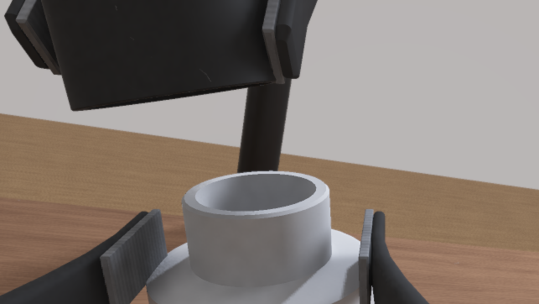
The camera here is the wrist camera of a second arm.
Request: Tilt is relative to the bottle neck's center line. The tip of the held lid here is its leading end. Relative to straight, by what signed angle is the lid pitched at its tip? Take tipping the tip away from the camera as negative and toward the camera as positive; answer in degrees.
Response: +9.7°

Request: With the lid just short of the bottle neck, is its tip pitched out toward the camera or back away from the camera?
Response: Out toward the camera

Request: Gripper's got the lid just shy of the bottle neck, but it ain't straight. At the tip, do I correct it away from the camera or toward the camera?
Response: Away

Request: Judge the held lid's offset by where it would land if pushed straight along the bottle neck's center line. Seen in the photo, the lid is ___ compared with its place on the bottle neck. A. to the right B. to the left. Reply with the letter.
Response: B

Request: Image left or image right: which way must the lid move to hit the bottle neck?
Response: Image right

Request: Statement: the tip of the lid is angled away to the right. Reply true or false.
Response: true

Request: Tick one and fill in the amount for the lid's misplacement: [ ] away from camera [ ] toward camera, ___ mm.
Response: Toward camera, 13.4 mm

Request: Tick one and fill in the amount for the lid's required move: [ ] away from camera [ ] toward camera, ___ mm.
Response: Away from camera, 13.4 mm
